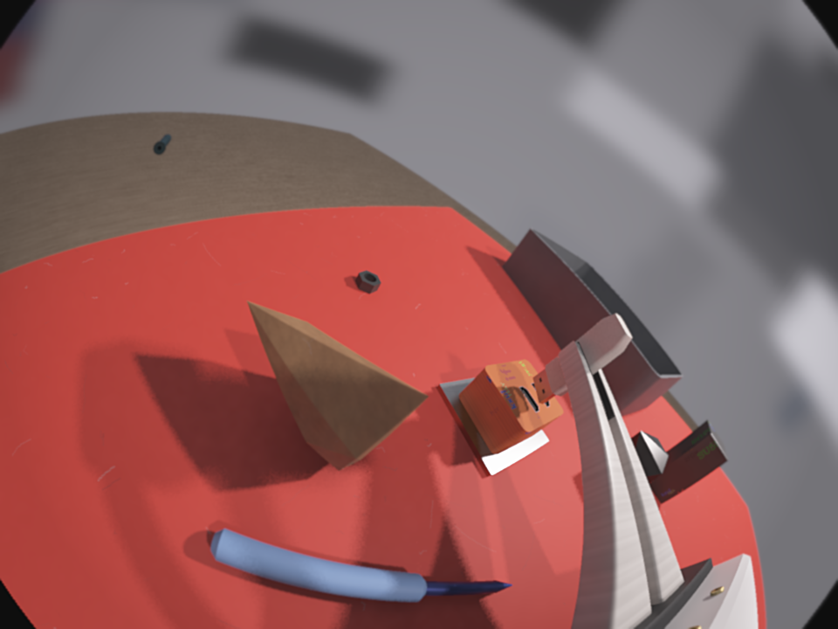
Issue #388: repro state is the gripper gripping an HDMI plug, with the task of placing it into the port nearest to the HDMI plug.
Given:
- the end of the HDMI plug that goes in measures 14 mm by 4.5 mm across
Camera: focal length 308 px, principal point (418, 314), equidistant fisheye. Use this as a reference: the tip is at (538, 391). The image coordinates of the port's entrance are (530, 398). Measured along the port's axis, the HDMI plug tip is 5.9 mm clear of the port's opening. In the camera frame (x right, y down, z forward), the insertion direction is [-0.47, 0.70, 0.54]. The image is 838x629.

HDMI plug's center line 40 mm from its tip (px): (606, 340)
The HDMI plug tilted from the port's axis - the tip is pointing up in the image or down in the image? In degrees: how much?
up, 6°
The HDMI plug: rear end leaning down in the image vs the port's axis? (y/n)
yes
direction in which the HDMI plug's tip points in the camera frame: [-0.50, 0.63, 0.60]
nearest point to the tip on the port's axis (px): (538, 391)
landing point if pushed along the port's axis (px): (530, 398)
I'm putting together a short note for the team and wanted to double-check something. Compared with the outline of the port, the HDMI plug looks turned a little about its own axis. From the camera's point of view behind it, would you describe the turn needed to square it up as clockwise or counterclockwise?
Counterclockwise
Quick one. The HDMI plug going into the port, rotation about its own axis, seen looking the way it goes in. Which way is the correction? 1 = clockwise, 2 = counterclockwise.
2
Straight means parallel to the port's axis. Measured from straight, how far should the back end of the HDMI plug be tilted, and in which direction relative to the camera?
2°, away from the camera
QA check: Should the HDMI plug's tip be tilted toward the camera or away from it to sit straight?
The tip should be tilted 2° toward the camera.
